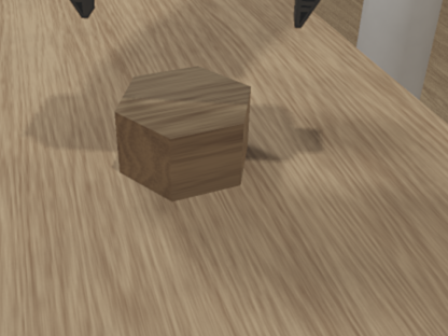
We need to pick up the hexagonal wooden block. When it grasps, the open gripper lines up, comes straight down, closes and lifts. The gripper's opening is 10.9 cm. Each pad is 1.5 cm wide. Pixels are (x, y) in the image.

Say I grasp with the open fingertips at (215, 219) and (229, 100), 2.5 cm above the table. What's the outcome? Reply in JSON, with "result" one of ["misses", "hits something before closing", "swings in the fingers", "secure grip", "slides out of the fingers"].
{"result": "hits something before closing"}
